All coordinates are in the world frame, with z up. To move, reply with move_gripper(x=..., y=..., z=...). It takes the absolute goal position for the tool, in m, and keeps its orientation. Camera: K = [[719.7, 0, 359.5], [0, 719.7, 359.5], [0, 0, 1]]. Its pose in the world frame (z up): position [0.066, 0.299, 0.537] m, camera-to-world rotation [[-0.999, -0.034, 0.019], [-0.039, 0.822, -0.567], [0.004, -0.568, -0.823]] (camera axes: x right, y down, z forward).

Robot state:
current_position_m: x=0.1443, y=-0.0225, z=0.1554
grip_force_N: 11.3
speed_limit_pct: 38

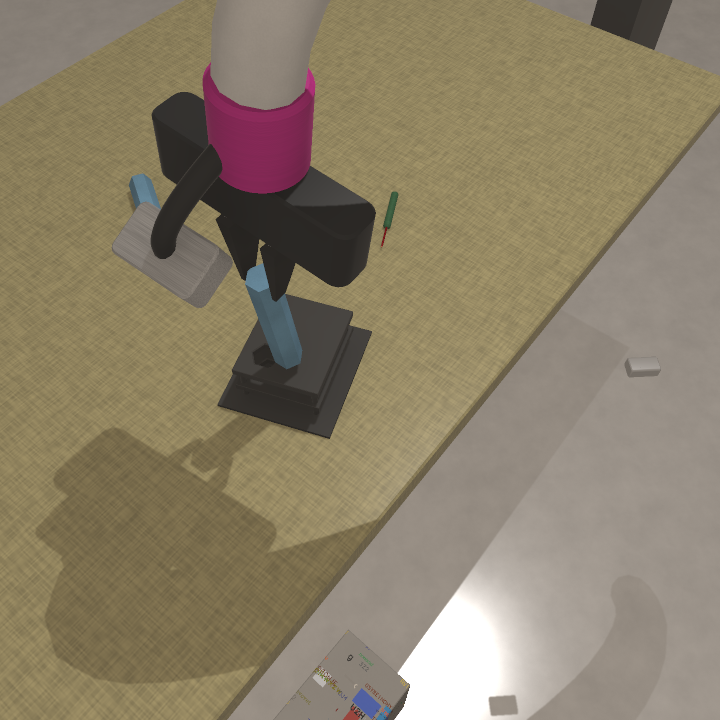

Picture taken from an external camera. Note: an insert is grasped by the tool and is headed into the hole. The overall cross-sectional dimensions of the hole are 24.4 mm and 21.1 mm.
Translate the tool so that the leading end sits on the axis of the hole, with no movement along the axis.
move_gripper(x=0.1647, y=-0.0298, z=0.1554)

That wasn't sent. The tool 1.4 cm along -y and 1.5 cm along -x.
move_gripper(x=0.1293, y=-0.0365, z=0.1554)
